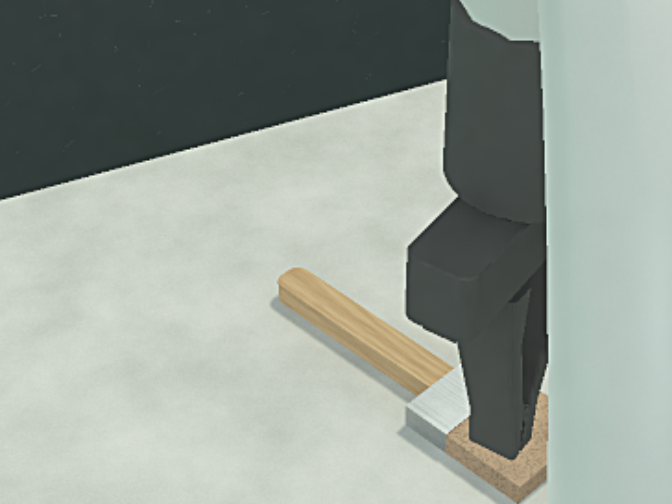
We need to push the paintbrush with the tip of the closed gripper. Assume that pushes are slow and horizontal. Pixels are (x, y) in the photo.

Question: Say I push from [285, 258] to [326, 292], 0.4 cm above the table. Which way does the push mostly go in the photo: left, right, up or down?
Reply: right

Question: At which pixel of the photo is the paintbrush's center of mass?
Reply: [444, 388]

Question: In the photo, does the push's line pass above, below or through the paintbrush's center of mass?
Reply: Through it

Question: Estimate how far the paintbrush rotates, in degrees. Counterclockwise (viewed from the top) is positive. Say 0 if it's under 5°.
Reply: 0
